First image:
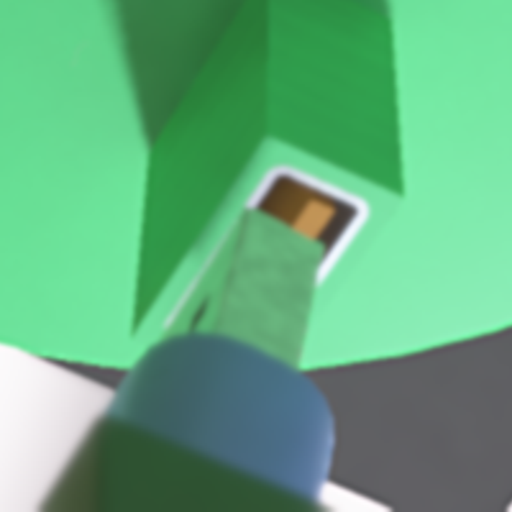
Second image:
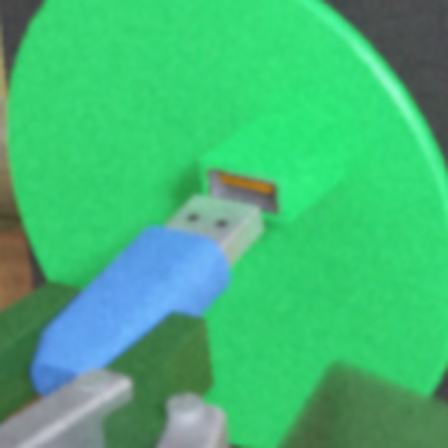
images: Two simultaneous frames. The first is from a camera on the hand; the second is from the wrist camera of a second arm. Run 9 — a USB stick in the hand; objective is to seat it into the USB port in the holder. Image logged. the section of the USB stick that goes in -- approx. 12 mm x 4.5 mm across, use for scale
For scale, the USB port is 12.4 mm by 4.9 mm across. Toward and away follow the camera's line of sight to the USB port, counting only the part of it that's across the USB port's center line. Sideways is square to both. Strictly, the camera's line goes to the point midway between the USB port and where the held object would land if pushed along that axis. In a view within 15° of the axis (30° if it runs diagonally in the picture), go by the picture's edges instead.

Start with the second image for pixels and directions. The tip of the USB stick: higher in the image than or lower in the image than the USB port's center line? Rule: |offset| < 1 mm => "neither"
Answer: Lower
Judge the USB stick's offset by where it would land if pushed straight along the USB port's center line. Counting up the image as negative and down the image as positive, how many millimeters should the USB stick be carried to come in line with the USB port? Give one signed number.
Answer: -1 mm
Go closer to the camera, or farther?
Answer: Closer.
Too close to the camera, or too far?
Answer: Too far.
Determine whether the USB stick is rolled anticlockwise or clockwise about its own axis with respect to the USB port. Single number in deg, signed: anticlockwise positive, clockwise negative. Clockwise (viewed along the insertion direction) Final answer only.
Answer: 1
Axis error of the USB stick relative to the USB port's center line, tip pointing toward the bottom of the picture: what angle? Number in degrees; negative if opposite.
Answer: -7
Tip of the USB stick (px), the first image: (233, 303)
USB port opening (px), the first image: (264, 270)
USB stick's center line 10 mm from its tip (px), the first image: (200, 430)
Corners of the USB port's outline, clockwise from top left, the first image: (279, 169), (363, 207), (249, 366), (169, 331)
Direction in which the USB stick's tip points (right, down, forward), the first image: [0.22, -0.45, 0.87]
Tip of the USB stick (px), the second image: (229, 211)
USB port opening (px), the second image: (243, 191)
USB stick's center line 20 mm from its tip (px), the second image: (157, 287)
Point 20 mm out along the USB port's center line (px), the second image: (167, 248)
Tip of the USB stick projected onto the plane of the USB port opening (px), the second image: (243, 201)
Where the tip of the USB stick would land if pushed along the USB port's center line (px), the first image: (234, 256)
